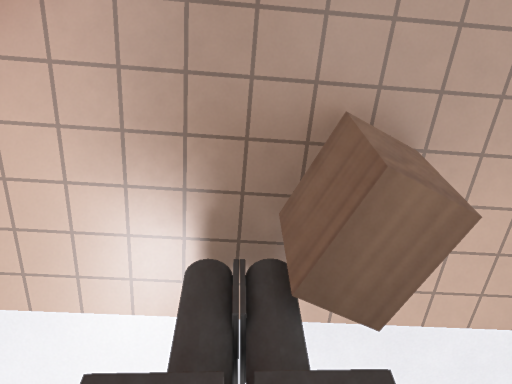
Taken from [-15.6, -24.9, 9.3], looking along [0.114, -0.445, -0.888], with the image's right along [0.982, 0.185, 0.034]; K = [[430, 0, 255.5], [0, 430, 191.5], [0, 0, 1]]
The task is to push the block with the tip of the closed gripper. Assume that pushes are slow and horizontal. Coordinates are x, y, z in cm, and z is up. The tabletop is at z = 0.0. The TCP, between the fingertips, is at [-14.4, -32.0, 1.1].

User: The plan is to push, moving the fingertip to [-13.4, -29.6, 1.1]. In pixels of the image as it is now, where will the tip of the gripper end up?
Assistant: [300, 221]

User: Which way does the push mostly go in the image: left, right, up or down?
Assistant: up

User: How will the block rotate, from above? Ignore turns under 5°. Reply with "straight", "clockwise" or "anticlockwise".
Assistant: clockwise
